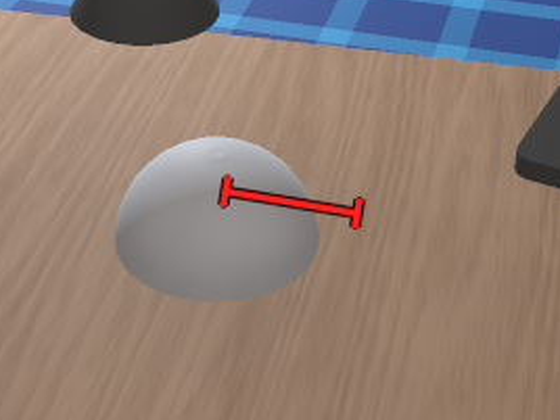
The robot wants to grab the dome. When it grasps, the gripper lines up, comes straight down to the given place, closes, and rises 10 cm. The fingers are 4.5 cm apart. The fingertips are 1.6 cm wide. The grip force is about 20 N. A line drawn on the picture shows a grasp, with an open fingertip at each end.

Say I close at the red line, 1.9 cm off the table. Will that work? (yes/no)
no
